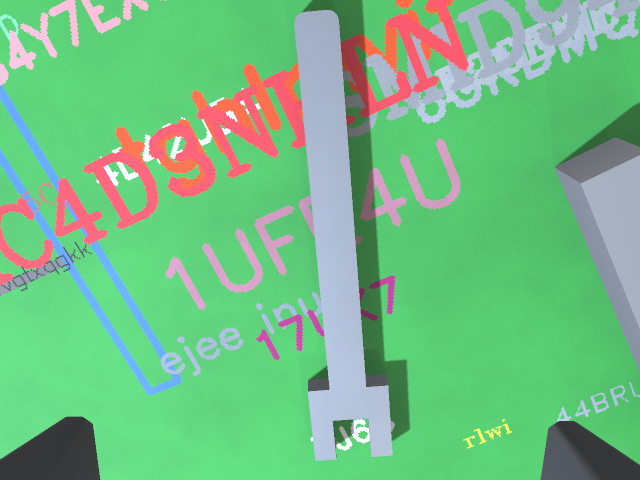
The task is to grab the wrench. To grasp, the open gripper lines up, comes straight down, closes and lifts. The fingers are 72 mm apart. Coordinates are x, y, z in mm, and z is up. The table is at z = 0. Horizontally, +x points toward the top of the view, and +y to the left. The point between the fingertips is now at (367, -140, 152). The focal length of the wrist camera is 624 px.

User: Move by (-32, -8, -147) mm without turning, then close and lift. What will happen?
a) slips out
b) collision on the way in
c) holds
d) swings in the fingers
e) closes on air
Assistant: c

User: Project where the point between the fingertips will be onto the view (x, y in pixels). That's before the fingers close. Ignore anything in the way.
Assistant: (342, 282)

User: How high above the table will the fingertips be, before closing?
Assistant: 5 mm

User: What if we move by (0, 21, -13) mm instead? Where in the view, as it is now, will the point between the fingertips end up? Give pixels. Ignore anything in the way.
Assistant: (202, 410)

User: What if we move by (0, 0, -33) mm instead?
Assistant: (320, 356)

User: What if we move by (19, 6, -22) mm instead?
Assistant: (289, 293)
